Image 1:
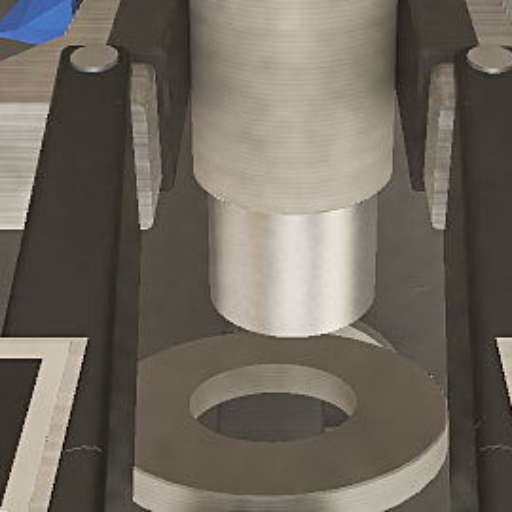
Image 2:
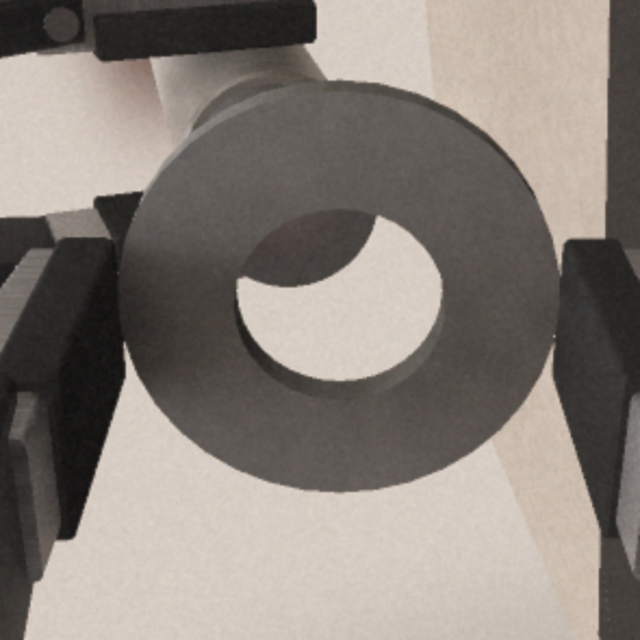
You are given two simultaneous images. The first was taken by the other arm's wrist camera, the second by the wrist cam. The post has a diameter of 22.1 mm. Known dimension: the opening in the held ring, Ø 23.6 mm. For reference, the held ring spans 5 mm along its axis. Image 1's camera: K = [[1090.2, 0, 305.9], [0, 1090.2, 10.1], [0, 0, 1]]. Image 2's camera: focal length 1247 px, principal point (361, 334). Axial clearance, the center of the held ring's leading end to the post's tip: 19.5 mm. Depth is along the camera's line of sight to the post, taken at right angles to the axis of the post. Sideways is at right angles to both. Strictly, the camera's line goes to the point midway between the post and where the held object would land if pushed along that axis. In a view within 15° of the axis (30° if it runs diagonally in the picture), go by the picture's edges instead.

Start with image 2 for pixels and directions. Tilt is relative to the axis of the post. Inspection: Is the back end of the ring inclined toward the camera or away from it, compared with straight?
The back end is inclined 5° toward the camera.

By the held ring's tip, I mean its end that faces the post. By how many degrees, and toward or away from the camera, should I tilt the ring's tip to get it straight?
5 degrees, toward the camera.

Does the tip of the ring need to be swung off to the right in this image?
No.

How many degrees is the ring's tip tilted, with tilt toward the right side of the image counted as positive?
11°

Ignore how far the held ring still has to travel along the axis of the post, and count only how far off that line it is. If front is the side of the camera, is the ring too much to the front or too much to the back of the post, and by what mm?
Too much to the back, 3.3 mm.

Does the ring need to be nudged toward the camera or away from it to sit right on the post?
Toward it

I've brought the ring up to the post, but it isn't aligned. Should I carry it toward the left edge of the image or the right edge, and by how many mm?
The left edge, 0.8 mm

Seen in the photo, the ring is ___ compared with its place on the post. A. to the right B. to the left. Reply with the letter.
A
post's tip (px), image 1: (292, 288)
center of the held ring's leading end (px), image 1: (273, 400)
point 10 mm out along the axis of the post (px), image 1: (292, 351)
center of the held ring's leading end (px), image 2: (339, 290)
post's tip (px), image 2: (293, 208)
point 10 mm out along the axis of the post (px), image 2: (307, 238)
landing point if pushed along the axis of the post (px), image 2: (309, 226)
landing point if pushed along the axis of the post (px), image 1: (272, 280)
